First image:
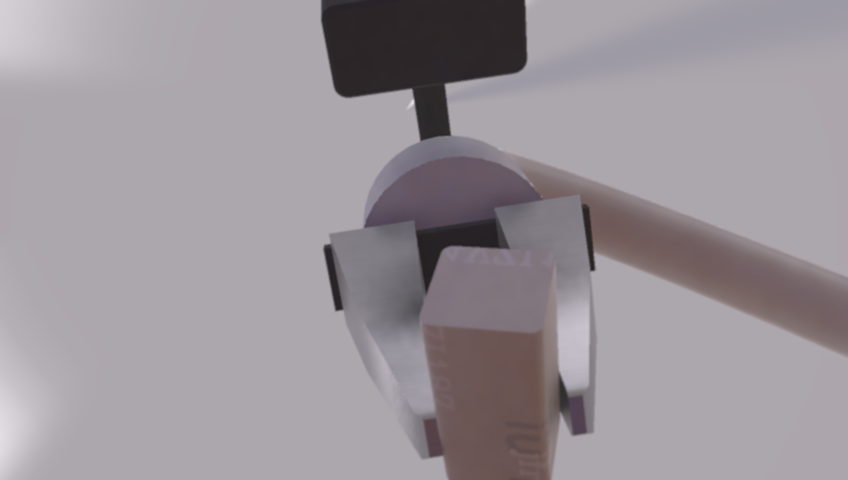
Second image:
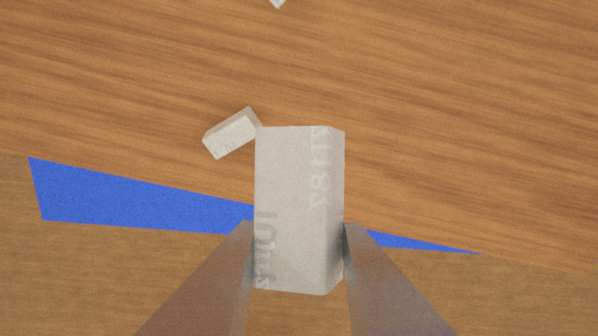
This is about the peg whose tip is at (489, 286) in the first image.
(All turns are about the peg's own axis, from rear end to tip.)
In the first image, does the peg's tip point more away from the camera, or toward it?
toward
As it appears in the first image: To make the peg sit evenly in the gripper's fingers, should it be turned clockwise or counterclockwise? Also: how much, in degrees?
18.8 degrees counterclockwise
